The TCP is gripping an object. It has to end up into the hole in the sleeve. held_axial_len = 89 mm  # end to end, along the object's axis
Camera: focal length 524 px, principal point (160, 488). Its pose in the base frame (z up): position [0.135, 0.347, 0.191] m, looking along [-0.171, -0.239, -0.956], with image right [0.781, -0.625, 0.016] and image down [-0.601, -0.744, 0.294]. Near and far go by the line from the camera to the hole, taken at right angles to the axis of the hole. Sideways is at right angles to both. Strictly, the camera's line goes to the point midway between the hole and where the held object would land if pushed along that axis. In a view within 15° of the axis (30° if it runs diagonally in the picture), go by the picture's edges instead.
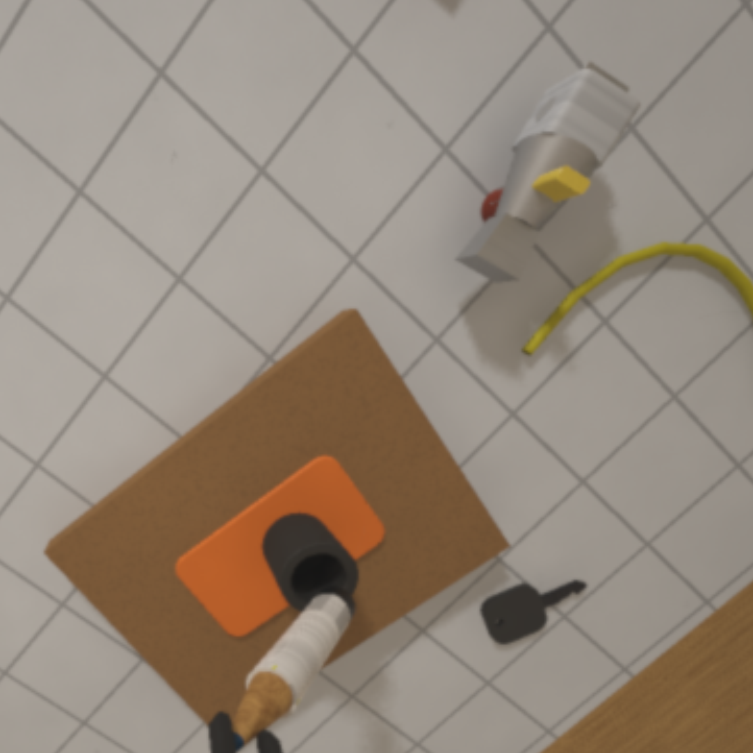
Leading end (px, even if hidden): (336, 603)
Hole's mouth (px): (319, 579)
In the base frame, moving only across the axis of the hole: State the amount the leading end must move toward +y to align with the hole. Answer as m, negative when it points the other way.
0.0044
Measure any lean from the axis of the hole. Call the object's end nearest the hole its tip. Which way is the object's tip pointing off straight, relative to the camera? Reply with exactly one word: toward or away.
away
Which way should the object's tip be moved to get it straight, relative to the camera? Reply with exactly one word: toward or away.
toward
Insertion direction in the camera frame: [-0.02, -0.29, 0.96]
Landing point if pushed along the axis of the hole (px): (326, 588)
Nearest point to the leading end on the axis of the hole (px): (329, 594)
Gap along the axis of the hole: 0.0106 m
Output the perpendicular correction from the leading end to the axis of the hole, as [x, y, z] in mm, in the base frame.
[0.0, 4.4, 0.0]
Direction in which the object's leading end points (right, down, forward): [0.53, -0.16, 0.83]
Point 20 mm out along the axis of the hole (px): (338, 609)
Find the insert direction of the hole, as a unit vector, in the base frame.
[0.00, 0.00, -1.00]
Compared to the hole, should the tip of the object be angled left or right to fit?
Left.
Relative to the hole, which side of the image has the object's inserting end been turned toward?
Right
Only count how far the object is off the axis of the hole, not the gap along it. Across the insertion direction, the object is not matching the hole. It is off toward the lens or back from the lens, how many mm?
Back from the lens, 4.4 mm.
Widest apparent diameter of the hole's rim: 56 px
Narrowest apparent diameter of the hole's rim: 48 px
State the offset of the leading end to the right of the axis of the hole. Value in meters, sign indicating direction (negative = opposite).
0.0004
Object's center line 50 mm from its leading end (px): (287, 670)
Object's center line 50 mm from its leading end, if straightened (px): (405, 706)
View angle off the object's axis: 25°
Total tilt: 34°
